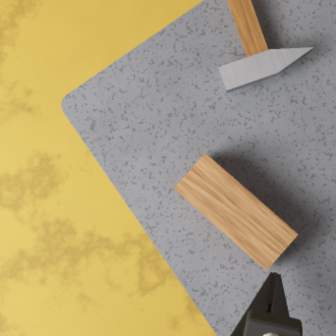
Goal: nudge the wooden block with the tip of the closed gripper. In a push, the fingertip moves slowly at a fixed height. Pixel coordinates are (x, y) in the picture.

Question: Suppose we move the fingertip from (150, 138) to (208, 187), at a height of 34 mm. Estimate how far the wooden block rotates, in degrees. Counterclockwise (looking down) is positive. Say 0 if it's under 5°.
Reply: 0
